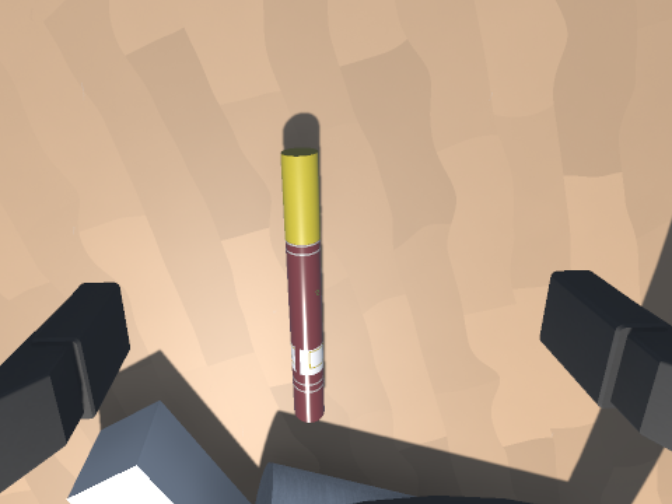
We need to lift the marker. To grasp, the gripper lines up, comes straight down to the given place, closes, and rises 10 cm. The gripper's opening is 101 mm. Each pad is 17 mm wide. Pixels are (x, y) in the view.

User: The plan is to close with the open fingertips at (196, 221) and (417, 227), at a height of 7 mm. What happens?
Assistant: It's held firmly, and lifts cleanly.
